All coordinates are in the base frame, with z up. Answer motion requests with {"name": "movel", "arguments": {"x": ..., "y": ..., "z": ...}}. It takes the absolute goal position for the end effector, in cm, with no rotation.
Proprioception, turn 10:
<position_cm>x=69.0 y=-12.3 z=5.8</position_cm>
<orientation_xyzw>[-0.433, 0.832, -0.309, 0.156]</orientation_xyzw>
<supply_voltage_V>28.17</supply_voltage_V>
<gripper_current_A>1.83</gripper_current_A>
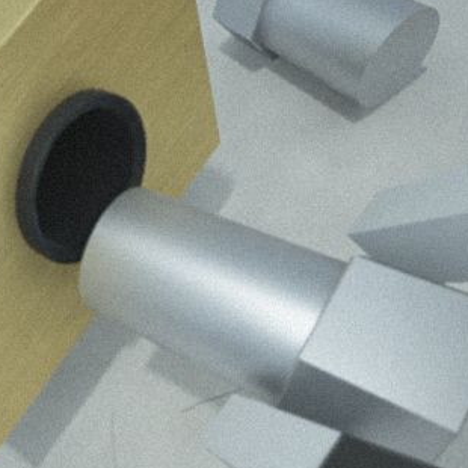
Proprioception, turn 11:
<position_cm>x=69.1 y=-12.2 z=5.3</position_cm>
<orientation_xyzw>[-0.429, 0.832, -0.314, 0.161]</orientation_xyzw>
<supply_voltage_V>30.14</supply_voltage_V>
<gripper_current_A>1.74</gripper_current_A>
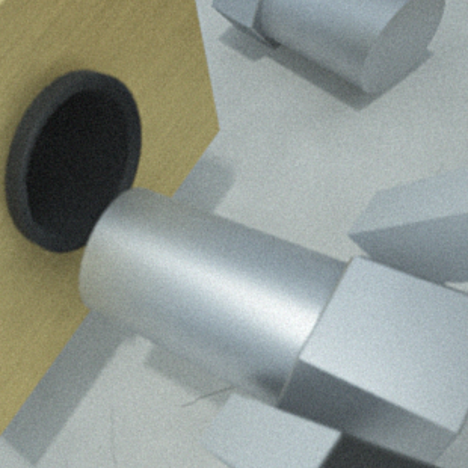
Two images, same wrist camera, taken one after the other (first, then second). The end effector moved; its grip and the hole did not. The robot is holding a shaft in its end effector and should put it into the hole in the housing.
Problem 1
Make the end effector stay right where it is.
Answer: {"name": "movel", "arguments": {"x": 69.1, "y": -12.2, "z": 5.3}}
